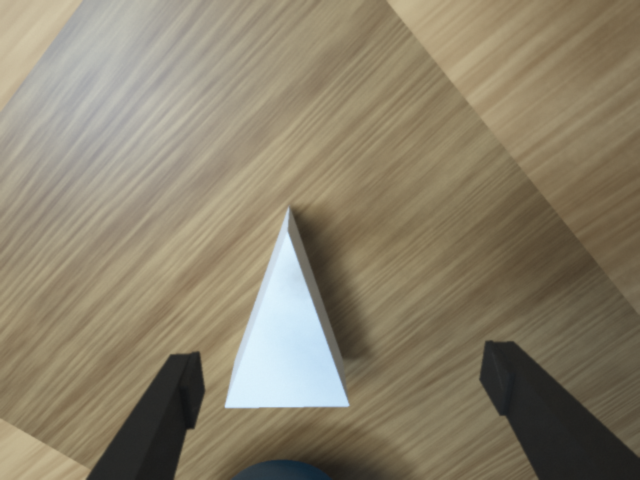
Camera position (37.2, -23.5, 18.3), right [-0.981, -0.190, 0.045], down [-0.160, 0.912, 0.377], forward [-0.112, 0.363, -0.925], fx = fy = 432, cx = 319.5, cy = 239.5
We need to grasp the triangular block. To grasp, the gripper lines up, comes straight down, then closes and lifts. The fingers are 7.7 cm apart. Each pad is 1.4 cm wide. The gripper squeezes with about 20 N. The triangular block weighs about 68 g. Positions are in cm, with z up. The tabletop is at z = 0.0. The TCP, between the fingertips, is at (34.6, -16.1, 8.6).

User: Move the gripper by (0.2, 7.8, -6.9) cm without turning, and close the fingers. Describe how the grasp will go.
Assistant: The fingers miss it, and close on air.

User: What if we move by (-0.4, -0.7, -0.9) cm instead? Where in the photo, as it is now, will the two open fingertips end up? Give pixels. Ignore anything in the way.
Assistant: (226, 332) and (490, 322)

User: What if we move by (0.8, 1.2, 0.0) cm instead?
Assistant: (169, 400) and (441, 389)

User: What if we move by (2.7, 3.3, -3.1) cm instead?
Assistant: (137, 377) and (350, 369)

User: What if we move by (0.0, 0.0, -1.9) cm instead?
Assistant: (215, 330) and (457, 321)
